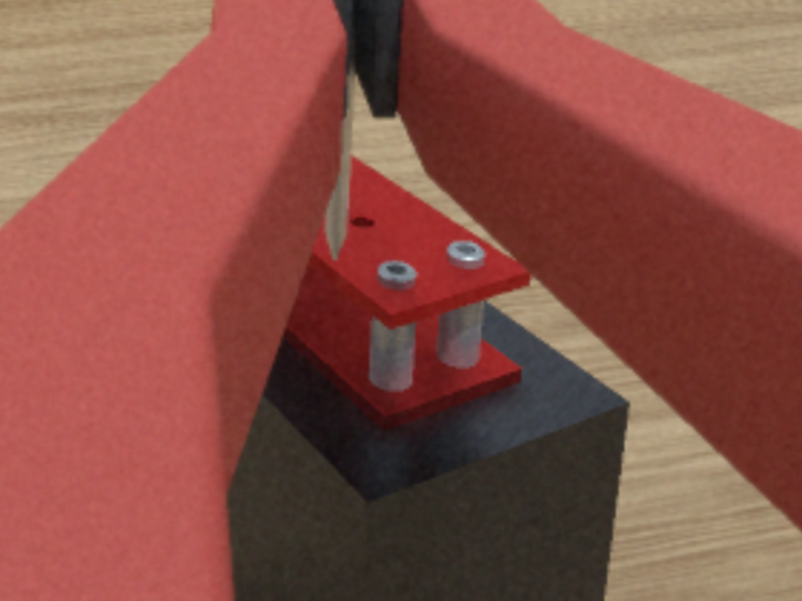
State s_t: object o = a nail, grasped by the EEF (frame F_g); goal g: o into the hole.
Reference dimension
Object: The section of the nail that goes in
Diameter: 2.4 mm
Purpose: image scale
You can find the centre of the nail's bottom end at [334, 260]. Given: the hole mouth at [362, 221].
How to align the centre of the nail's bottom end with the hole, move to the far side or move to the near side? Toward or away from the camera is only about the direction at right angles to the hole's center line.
Far side
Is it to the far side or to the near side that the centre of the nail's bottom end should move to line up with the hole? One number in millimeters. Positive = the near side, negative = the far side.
-20
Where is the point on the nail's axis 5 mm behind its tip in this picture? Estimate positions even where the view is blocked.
[336, 219]
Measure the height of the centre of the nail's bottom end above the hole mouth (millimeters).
6 mm
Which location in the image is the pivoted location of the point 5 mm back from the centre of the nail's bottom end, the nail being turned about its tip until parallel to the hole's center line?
[336, 218]
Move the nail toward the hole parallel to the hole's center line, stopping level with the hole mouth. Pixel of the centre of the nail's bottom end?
[332, 306]
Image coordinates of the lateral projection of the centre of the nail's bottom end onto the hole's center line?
[364, 179]
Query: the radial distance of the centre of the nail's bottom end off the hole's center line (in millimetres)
20 mm
